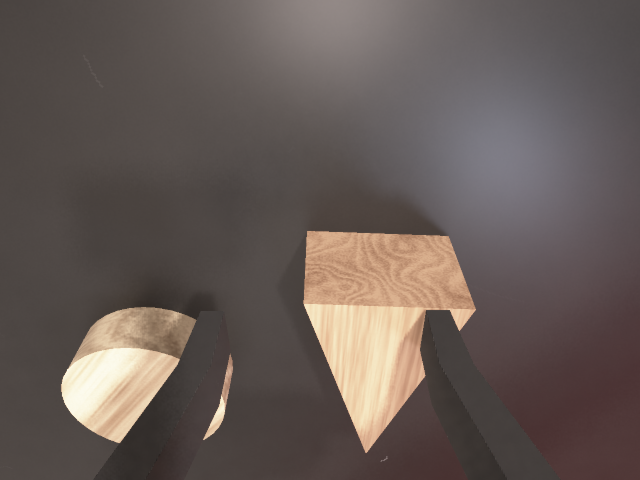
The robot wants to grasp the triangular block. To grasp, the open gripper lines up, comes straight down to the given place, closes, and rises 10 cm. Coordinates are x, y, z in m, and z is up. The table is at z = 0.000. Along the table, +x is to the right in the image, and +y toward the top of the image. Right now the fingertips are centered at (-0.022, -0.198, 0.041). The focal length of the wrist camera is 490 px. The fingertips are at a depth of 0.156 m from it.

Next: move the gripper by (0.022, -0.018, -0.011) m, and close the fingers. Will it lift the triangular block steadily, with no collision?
Yes.

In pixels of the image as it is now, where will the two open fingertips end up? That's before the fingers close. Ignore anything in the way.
(299, 345) and (473, 345)

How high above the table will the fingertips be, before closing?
0.030 m

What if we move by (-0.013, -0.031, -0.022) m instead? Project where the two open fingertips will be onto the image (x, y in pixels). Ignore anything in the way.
(211, 348) and (370, 347)

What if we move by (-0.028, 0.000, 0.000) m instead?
(139, 331) and (334, 330)

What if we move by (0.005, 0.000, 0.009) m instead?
(239, 351) and (444, 351)

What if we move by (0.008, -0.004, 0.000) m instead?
(253, 339) and (446, 339)

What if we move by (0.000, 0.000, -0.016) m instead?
(235, 297) and (414, 296)

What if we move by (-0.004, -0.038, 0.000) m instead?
(227, 406) and (399, 405)

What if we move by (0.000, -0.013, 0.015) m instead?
(224, 397) and (425, 397)
